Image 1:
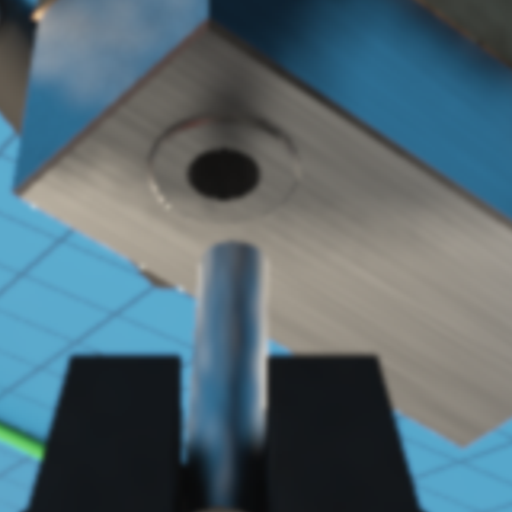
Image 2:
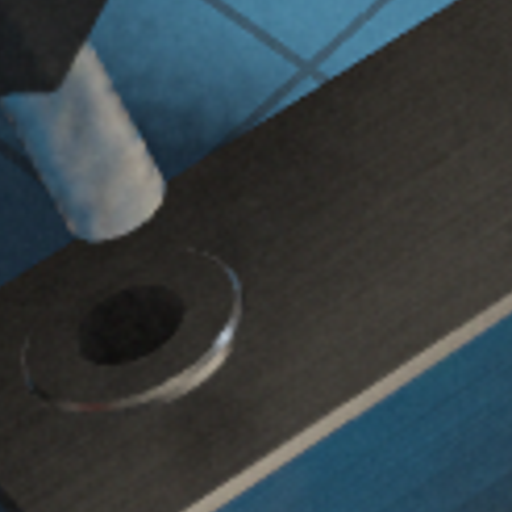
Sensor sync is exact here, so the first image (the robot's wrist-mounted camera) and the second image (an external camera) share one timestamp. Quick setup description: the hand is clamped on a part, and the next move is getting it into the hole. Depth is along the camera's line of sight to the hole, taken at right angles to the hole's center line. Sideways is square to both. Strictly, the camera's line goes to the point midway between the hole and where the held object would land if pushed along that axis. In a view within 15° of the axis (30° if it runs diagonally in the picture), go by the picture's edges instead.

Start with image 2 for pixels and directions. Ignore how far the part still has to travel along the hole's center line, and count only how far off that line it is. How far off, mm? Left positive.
-3 mm

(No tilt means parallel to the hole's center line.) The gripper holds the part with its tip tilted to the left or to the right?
The tip is tilted to the right.
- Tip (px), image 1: (233, 265)
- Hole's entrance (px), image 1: (223, 174)
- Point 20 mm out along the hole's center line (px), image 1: (223, 332)
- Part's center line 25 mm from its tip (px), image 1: (223, 488)
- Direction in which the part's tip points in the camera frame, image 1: [0.04, -0.54, 0.84]
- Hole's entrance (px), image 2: (129, 324)
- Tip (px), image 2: (115, 203)
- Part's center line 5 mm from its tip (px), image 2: (86, 148)
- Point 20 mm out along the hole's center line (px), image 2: (25, 99)
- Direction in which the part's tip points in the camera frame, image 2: [0.30, 0.74, 0.60]
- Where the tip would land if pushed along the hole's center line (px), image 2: (166, 313)
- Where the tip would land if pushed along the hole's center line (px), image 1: (233, 190)

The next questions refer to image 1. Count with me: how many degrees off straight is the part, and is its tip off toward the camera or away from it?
2 degrees, away from the camera.

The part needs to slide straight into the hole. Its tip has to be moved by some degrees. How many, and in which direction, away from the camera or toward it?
2 degrees, toward the camera.

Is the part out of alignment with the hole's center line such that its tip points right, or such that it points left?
Right

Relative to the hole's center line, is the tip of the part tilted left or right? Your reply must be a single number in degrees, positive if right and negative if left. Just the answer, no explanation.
2
